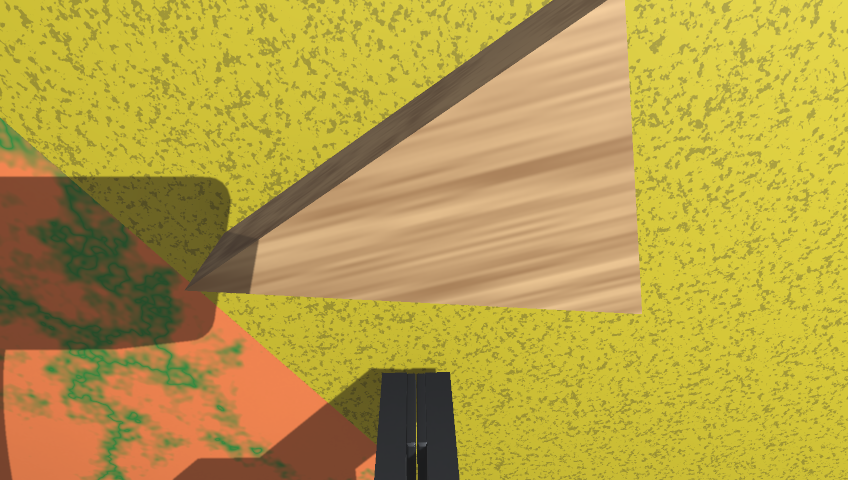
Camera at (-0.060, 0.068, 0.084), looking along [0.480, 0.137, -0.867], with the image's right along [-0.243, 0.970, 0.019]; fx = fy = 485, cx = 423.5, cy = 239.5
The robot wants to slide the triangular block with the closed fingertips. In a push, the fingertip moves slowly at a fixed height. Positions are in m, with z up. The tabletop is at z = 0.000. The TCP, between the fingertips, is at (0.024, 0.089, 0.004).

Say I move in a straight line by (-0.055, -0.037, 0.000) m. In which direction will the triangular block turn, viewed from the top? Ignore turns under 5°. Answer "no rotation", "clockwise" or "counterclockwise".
clockwise
